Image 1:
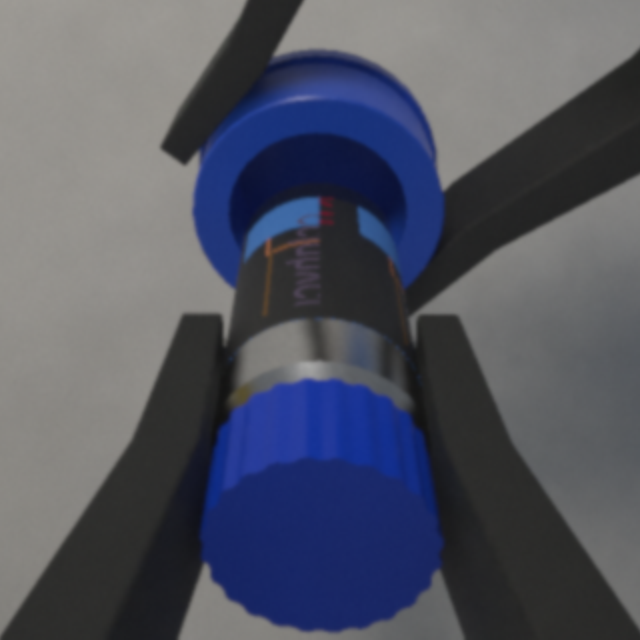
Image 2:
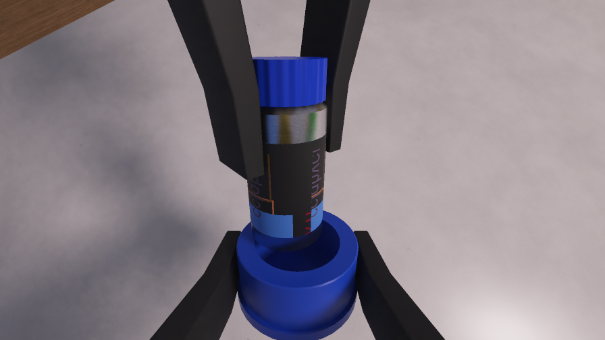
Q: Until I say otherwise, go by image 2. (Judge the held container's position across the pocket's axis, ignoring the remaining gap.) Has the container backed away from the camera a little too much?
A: Yes
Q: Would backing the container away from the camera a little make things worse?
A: Yes
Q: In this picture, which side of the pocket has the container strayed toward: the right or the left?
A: It has strayed toward the left.
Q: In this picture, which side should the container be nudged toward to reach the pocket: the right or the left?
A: It should be nudged toward the right.
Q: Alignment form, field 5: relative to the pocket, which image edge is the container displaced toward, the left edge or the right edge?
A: Left edge
